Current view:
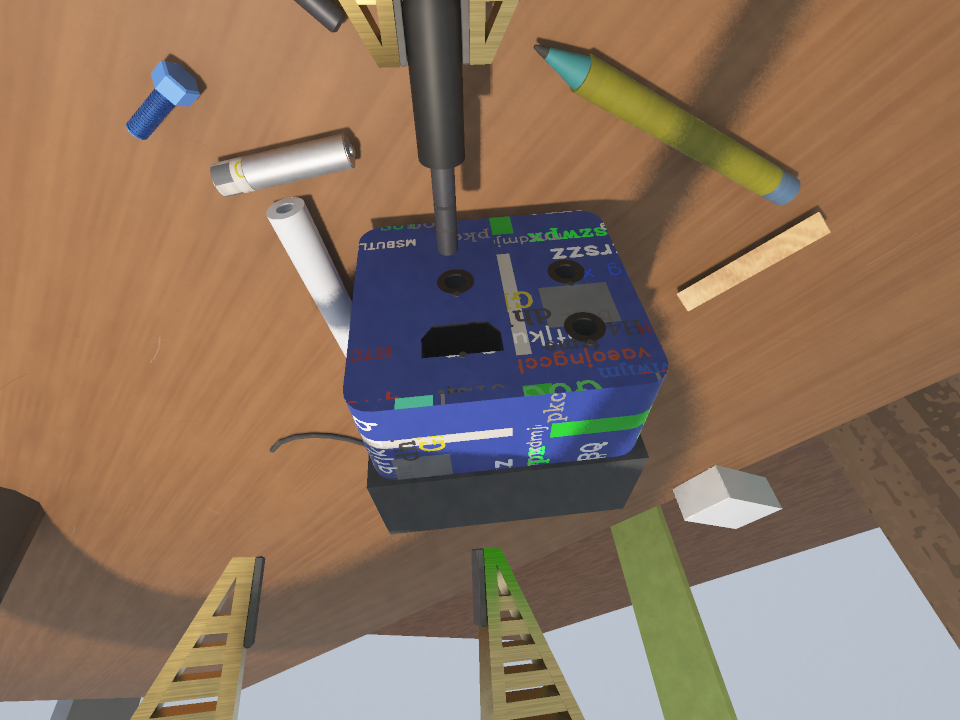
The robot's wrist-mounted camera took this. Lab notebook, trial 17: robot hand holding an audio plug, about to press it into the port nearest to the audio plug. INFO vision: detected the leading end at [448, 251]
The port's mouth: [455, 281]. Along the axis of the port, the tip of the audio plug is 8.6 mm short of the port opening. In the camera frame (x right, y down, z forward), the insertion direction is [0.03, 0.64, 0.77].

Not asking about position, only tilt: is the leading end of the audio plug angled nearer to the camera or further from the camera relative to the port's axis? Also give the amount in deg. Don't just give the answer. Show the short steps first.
If it were straight, the audio plug would be seen about 53° from end-on
It's seen about 52° from end-on
Its back end leans 53 - 52 = 1° nearer to the camera, so its leading end points further from the camera
Final answer: further, 1°

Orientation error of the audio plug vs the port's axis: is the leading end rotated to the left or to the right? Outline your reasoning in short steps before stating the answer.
Leading end at [448, 251]
50 mm back along its center line: [435, 72]
If it were straight, that would be at [429, 70]
The difference has a component of 6.2 px to the right
At about 4.41 px/mm, that's 6.2 / 4.41 = 1.4 mm
Its back end leans asin(1.4 / 50) = 2° that way, so its leading end points to the left
Final answer: left

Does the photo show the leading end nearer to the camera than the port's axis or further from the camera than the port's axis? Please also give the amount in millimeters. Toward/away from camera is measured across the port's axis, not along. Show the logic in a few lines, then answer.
Leading end at [448, 251], port at [455, 281]
Gap along the axis ≈ 8.6 mm
Pushed straight in, it lands at [450, 273]
Its miss has a component of 8.5 px further from the camera
Scale that way ≈ 2.02 px/mm
Offset = 8.5 / 2.02 = 4.2 mm
Final answer: further, 4.2 mm

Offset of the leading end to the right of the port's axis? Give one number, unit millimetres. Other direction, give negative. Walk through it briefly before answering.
Leading end at [448, 251], port at [455, 281]
Gap along the axis ≈ 8.6 mm
Pushed straight in, it lands at [450, 273]
Its miss has a component of 4.4 px to the left
Scale that way ≈ 3.11 px/mm
Offset = 4.4 / 3.11 = 1.4 mm
Final answer: -1.4
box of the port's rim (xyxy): [444, 274, 466, 288]
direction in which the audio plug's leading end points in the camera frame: [0.00, 0.63, 0.78]
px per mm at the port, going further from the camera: 2.1
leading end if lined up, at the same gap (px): [453, 259]
